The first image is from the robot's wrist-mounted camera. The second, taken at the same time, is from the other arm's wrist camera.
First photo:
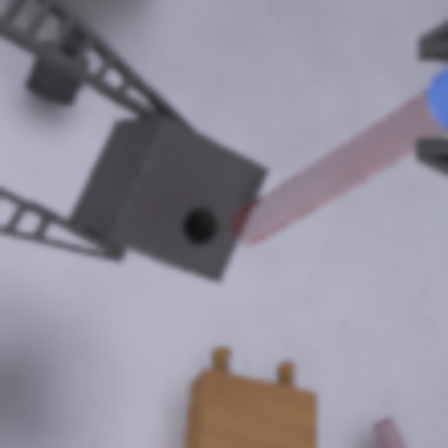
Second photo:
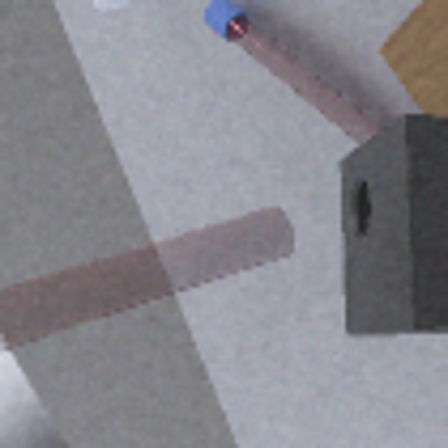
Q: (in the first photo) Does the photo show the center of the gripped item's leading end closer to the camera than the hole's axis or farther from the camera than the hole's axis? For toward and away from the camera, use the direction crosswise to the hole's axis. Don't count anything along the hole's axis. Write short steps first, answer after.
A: The first photo: tip at (245, 229), hole at (202, 226)
The second photo: tip at (284, 229), hole at (360, 208)
Let g be the gap along the axis, d the offset away from the first photo's camera, and s the offset downward in the first photo
s ≈ -1.5 mm
In the first photo it looks 11.1 mm out along the axis: 0.38 g + 0.93 d + 0.01 s = 11.1
In the second photo it looks 13.6 mm out along the axis: 0.95 g + 0.29 d + 0.12 s = 13.6
Solving: g = 12.4 mm, d = 6.9 mm
Answer: farther
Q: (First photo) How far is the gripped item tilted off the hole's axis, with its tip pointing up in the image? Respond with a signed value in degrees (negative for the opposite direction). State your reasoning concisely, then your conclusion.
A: Tip at (245, 229)
50 mm back along its center line: (343, 169)
If it were straight, that would be at (342, 247)
The difference has a component of 77.5 px up in the image
At about 4.65 px/mm, that's 77.5 / 4.65 = 16.7 mm
Its back end leans asin(16.7 / 50) = 20° that way, so its tip points down in the image
Answer: -20
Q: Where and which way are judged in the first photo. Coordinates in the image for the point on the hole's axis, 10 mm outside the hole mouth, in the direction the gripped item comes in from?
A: (216, 229)
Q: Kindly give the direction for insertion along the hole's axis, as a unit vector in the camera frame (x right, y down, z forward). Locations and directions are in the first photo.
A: [-0.50, -0.01, 0.86]
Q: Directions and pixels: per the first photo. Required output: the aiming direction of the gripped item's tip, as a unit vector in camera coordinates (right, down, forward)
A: [-0.51, 0.32, 0.80]
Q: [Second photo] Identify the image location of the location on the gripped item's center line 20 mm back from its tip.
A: (179, 263)
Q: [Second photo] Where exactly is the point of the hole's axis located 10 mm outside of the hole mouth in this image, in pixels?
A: (305, 207)
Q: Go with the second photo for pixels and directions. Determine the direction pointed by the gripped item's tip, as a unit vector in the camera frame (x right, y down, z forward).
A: [0.83, -0.32, 0.46]
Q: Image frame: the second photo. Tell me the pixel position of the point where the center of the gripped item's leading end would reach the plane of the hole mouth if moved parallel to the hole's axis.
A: (349, 230)
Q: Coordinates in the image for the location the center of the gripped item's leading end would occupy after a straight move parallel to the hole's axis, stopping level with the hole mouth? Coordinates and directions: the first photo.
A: (226, 225)
